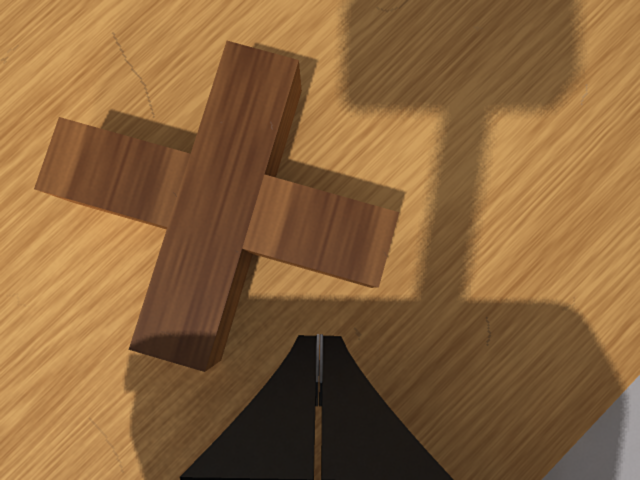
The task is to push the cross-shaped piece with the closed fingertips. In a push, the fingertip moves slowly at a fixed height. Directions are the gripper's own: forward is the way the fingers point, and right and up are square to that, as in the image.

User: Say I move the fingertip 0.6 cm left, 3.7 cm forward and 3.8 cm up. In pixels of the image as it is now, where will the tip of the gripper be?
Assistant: (302, 154)

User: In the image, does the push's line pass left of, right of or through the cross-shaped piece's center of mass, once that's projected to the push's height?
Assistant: Right of it

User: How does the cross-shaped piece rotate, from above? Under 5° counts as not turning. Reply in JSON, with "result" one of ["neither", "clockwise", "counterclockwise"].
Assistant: {"result": "counterclockwise"}
